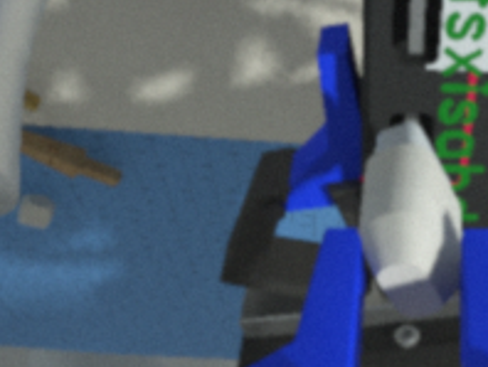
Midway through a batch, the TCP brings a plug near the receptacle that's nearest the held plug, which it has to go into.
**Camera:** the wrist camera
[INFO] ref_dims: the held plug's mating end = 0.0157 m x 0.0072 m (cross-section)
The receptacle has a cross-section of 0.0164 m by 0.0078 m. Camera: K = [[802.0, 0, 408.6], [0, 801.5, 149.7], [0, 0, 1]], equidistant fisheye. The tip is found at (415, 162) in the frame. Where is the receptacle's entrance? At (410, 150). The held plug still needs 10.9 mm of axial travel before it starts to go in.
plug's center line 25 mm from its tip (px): (410, 278)
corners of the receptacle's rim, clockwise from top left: (389, 112), (435, 113), (430, 186), (387, 185)
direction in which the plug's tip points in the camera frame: [0.03, -0.62, 0.78]
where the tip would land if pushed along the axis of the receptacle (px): (413, 121)
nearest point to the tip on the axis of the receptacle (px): (411, 192)
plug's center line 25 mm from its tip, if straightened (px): (419, 278)

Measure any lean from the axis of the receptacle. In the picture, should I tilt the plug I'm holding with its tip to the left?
Yes

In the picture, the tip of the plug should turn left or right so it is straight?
left

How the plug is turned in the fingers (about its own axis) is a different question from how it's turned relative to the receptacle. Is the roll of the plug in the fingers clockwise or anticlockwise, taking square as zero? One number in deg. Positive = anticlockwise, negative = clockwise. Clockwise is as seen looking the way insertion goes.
23.2

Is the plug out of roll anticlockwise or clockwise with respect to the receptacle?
anticlockwise

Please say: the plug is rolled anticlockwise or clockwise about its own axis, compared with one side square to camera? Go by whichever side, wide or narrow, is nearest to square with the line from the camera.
anticlockwise

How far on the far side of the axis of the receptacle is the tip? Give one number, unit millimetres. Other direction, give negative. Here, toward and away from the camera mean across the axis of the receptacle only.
-6.4
